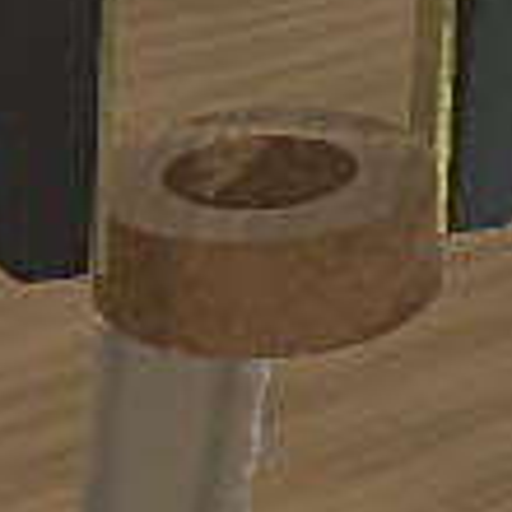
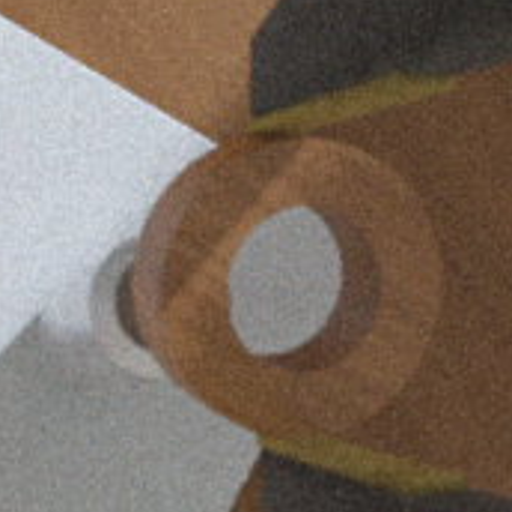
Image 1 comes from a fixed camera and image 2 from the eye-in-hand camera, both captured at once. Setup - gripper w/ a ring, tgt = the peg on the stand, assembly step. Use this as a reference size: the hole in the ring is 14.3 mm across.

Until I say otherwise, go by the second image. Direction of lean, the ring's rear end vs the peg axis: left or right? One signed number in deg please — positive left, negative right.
-6
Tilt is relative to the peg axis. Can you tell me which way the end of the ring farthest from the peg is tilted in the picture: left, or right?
Right
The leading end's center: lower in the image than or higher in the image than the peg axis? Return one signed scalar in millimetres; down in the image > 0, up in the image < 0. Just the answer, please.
-2
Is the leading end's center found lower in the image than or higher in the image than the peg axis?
higher
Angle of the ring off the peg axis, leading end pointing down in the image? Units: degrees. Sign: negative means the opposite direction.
-13
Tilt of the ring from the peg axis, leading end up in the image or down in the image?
up
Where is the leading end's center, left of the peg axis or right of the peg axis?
right
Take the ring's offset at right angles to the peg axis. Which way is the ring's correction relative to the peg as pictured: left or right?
Left
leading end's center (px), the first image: x=266, y=288
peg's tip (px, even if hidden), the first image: x=187, y=298
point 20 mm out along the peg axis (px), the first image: x=219, y=40
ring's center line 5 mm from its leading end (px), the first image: x=262, y=226
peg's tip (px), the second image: x=165, y=302
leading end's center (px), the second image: x=268, y=276
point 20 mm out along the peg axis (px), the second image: x=214, y=277
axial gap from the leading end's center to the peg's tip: 3 mm
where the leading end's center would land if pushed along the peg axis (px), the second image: x=259, y=280
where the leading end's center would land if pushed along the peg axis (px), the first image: x=261, y=330
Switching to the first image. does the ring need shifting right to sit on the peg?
no
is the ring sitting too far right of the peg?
yes
